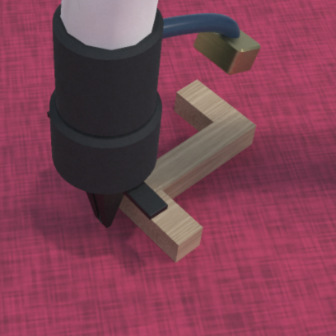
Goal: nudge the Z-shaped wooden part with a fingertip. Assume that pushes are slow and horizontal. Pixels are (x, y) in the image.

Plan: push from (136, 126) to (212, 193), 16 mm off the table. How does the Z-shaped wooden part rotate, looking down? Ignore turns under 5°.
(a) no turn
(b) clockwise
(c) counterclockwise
c
